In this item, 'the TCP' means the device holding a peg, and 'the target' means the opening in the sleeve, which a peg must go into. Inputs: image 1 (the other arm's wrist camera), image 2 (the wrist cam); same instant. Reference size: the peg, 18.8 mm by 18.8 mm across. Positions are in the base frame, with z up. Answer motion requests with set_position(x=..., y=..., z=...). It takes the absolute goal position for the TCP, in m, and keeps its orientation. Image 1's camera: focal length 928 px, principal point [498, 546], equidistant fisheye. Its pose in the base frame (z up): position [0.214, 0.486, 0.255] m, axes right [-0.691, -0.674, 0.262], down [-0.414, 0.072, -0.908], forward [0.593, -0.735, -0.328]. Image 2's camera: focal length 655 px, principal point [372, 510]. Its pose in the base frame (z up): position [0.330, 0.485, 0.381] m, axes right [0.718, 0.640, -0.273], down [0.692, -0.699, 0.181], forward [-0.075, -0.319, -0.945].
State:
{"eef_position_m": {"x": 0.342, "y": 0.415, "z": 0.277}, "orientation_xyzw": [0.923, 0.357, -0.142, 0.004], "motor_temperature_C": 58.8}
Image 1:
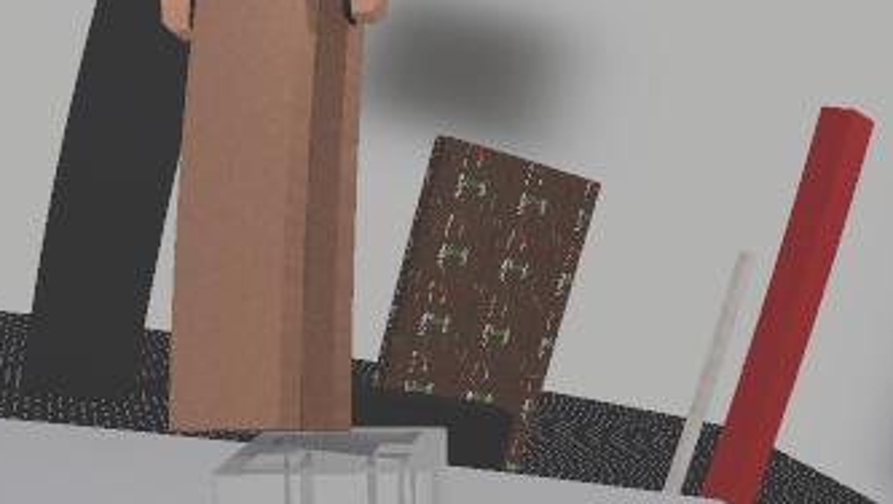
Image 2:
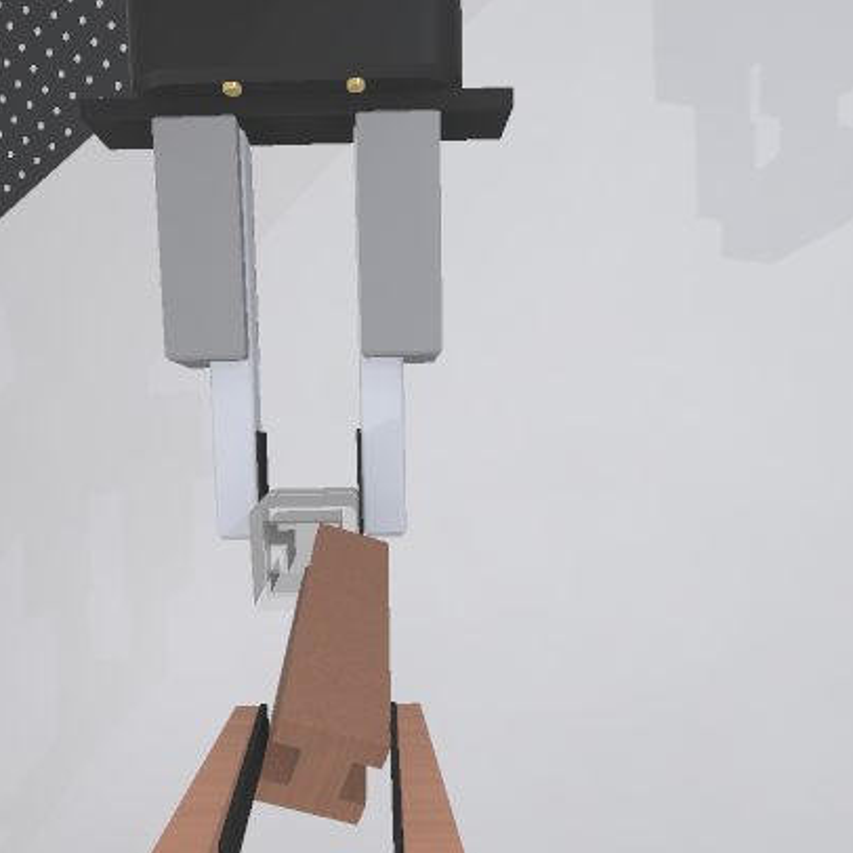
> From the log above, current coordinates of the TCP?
{"x": 0.342, "y": 0.415, "z": 0.277}
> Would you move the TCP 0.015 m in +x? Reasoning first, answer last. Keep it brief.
Now at {"x": 0.342, "y": 0.415, "z": 0.277}
Move by {"x": 0.015, "y": 0.000, "z": 0.000}
x: 0.342 + 0.015 = 0.357
y: 0.415 + 0.000 = 0.415
z: 0.277 + 0.000 = 0.277
Answer: set_position(x=0.357, y=0.415, z=0.277)
